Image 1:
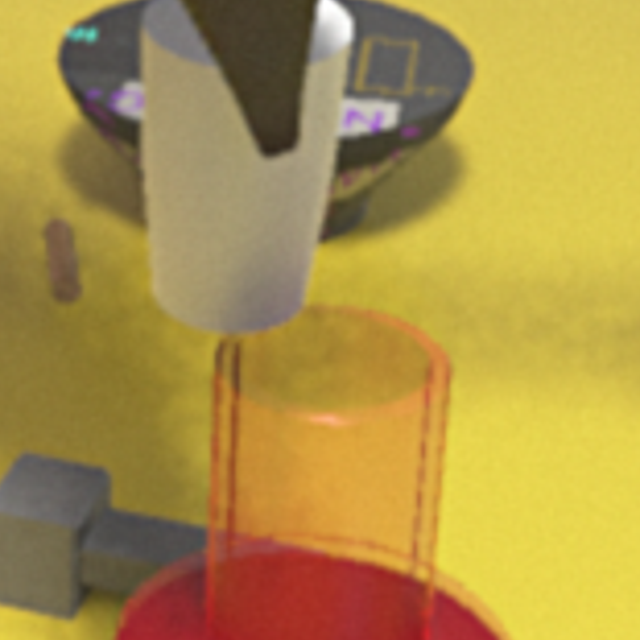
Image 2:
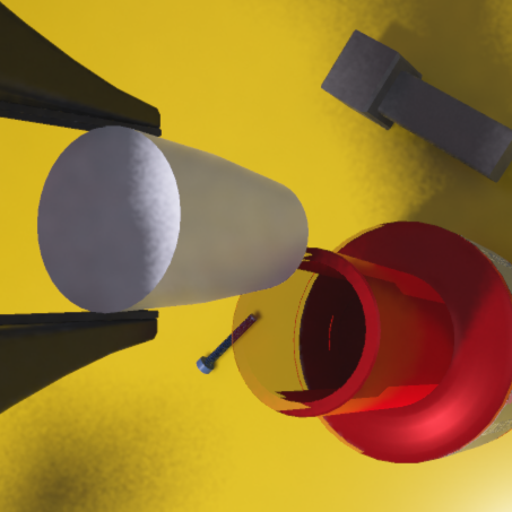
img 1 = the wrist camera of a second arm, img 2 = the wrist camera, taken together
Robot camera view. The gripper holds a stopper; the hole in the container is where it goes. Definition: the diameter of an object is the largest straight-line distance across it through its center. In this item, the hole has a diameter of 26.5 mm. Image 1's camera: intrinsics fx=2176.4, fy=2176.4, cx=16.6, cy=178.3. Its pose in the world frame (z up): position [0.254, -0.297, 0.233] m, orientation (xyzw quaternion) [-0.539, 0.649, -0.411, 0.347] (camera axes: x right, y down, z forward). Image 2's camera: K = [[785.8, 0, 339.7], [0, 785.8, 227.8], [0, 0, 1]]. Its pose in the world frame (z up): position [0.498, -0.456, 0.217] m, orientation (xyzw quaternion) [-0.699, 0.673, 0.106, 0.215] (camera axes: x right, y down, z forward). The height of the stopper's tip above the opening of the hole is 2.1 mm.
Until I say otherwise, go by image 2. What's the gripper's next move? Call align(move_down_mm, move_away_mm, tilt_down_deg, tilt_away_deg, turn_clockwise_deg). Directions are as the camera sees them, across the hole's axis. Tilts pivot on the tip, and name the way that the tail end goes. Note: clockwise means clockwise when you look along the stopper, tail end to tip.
align(16.6, -11.9, -6, 1, 0)
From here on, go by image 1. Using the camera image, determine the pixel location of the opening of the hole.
(332, 358)
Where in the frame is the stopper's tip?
(228, 289)
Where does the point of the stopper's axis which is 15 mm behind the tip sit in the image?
(234, 199)
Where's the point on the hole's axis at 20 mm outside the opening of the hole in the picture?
(340, 226)
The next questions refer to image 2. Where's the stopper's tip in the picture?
(260, 234)
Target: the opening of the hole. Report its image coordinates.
(301, 330)
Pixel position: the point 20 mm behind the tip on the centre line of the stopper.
(197, 227)
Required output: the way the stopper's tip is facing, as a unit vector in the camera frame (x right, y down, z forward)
[0.45, 0.06, 0.89]
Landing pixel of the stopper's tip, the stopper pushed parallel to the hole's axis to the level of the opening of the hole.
(266, 235)
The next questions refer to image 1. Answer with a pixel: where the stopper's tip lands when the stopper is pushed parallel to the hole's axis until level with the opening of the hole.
(228, 303)
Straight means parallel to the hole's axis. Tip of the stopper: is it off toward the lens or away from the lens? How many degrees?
Away from the lens, 6°
